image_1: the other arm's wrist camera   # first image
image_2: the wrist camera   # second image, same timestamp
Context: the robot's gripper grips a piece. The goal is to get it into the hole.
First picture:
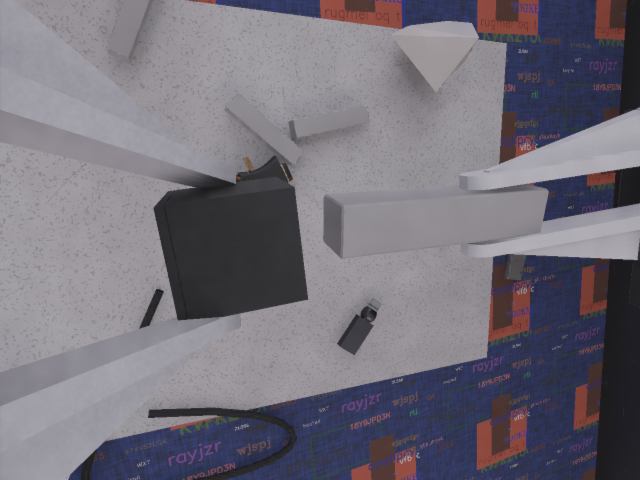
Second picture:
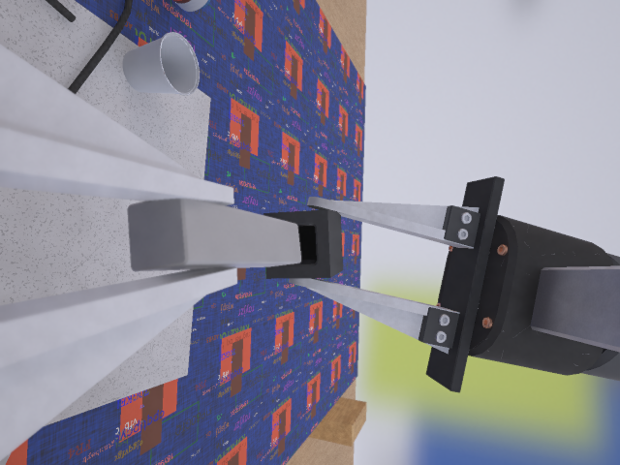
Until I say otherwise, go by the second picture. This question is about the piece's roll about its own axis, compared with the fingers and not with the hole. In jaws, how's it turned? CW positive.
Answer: -5.9°
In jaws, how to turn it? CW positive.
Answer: +5.9°
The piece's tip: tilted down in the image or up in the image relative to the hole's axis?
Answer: down
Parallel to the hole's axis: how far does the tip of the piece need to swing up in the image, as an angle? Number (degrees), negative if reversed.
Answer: 5.2
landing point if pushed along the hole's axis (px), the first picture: [289, 232]
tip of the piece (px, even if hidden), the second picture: [281, 245]
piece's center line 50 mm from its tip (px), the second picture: [206, 238]
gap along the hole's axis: 12.0 mm
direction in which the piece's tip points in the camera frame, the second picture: [0.32, 0.07, 0.94]
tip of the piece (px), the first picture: [331, 225]
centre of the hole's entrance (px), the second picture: [296, 244]
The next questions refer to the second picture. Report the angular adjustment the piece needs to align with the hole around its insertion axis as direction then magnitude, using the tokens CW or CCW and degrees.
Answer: CW 5.7
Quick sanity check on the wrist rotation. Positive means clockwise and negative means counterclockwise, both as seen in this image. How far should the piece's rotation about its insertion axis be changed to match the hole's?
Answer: 5.7°
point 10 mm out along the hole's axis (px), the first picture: [326, 226]
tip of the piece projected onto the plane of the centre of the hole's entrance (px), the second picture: [291, 244]
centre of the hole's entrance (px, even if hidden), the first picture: [290, 232]
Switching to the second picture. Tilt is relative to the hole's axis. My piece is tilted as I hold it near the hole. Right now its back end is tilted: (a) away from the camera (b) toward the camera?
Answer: a
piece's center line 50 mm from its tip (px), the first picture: [479, 211]
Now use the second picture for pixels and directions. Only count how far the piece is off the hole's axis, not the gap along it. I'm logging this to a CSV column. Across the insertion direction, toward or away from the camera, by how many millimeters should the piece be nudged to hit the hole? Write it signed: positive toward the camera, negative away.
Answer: 2.2
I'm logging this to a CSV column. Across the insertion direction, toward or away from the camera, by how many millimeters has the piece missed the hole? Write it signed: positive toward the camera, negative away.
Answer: -2.2
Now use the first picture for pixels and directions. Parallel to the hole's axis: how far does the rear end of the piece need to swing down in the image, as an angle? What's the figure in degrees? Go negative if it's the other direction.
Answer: -3.6
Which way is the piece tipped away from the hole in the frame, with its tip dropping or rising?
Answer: rising
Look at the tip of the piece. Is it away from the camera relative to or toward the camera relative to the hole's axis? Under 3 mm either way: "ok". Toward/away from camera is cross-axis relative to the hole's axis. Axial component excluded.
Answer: ok
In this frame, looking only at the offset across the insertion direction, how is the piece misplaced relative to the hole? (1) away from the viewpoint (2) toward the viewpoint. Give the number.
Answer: 1
